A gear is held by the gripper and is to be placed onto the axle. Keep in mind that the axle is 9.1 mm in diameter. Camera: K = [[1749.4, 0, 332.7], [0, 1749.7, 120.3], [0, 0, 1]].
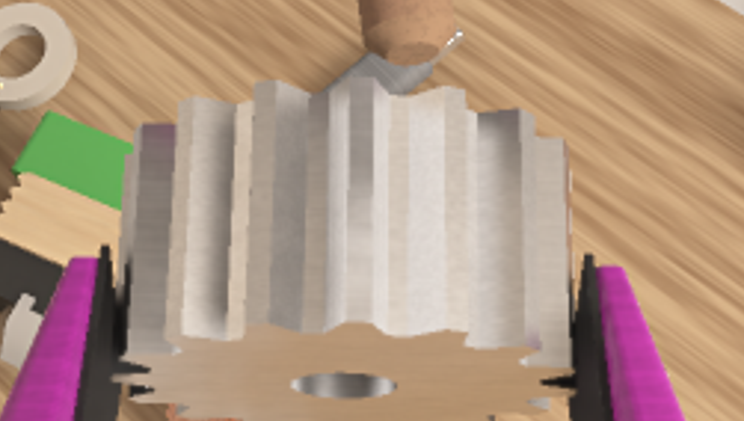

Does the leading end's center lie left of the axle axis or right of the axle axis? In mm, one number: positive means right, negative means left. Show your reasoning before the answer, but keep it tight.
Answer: Leading end at (347, 166), axle at (412, 54)
Gap along the axis ≈ 11.6 mm
Pushed straight on, it lands at (333, 54)
Its miss has a component of 78.5 px left
Scale that way ≈ 10.37 px/mm
Offset = 78.5 / 10.37 = 7.6 mm
=> -7.6
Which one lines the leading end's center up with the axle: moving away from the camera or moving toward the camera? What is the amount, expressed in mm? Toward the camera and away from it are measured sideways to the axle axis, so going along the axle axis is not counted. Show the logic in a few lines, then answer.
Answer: Leading end at (347, 166), axle at (412, 54)
Gap along the axis ≈ 11.6 mm
Pushed straight on, it lands at (333, 54)
Its miss has a component of 10.8 px toward the camera
Scale that way ≈ 4.49 px/mm
Offset = 10.8 / 4.49 = 2.4 mm
=> Away, 2.4 mm
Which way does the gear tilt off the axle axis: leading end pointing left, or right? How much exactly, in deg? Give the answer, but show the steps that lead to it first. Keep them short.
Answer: Leading end at (347, 166)
20 mm back along its center line: (344, 376)
If it were straight, that would be at (375, 373)
The difference has a component of 31.2 px left
At about 11.26 px/mm, that's 31.2 / 11.26 = 2.8 mm
Its back end leans asin(2.8 / 20) = 8° that way, so its leading end points right
=> Right, 8 degrees
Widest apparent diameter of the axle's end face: 53 px
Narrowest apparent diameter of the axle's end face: 23 px
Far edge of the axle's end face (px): (413, 65)
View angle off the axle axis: 65 degrees
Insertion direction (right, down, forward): [-0.12, -0.91, 0.40]
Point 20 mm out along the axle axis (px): (441, 247)
